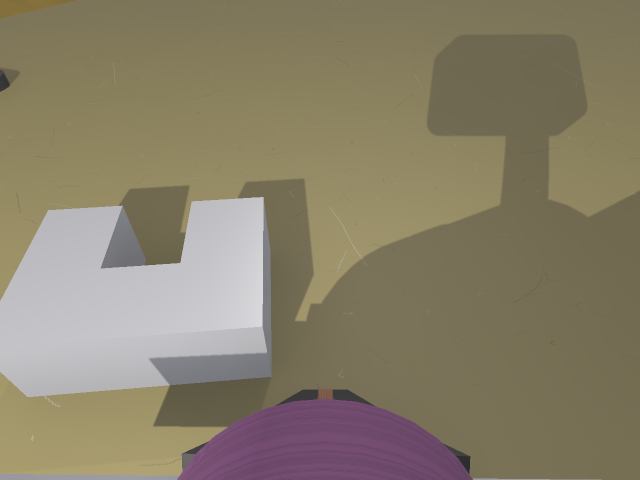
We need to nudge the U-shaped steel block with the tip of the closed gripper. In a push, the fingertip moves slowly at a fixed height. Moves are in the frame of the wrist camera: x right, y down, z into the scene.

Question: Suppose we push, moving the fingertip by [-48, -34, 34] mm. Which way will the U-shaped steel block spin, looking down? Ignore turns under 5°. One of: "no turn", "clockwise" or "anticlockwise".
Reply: anticlockwise
